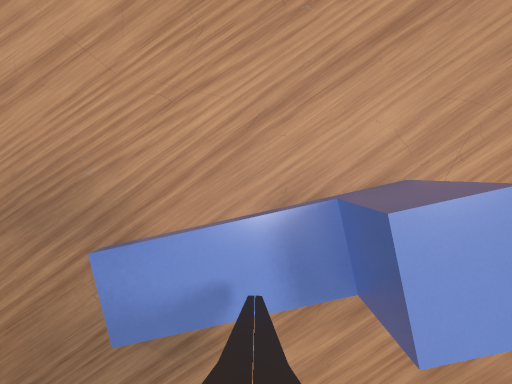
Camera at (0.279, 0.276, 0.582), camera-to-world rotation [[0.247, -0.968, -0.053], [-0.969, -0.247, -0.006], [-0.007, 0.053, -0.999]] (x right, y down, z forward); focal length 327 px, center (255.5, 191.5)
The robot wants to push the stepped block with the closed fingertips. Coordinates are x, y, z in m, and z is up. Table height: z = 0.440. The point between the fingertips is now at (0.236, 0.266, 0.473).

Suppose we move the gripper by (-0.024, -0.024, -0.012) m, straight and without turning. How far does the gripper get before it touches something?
All the way
